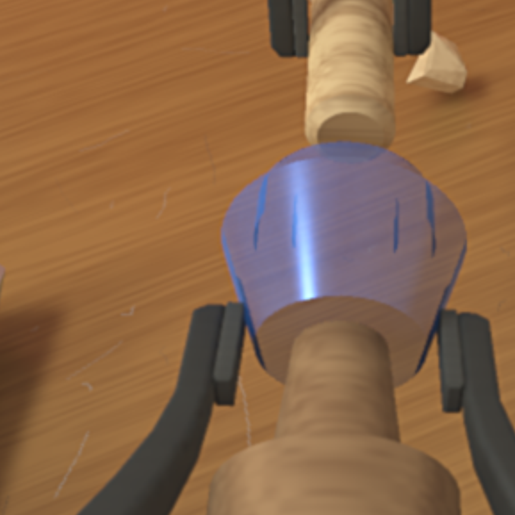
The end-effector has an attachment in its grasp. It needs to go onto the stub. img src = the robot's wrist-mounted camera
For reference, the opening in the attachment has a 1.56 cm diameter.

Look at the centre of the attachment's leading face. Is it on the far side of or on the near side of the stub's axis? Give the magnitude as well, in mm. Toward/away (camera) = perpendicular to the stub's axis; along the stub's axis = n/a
6.9 mm to the near side
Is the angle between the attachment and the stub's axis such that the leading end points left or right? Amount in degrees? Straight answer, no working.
1° right
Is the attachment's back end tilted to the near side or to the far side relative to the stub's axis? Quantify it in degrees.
1° to the far side
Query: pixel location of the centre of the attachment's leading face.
(346, 205)
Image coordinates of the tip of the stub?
(350, 138)
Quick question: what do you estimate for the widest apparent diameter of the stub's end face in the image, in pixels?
67
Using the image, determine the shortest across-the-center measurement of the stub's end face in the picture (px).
51
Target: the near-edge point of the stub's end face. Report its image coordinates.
(350, 111)
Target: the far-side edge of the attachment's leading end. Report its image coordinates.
(345, 263)
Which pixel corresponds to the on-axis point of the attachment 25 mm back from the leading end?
(341, 338)
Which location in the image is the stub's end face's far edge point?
(350, 162)
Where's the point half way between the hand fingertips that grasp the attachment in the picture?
(342, 318)
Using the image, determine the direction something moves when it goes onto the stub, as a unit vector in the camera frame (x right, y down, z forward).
[-0.02, -0.77, 0.63]
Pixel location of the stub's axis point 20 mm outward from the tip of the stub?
(349, 223)
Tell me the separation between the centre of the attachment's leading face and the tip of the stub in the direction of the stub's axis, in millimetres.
23.0
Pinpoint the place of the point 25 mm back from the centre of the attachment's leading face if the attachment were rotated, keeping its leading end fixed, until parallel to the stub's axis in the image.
(344, 337)
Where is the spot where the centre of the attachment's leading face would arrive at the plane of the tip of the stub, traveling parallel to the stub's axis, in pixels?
(347, 106)
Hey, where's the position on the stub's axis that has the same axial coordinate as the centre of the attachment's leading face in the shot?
(349, 237)
